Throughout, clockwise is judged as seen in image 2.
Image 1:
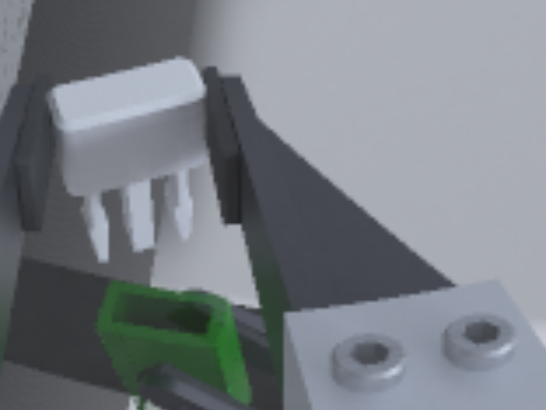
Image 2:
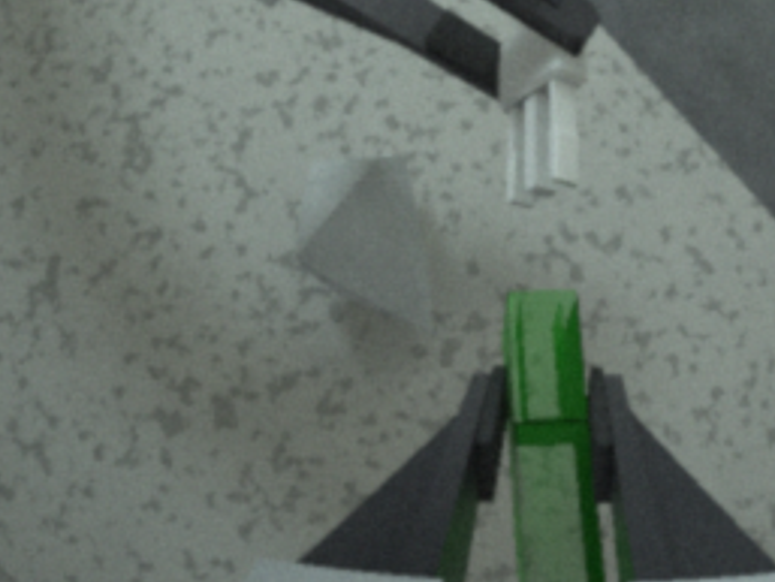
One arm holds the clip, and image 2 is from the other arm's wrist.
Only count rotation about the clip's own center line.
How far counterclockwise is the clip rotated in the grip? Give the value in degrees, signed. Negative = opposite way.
-15
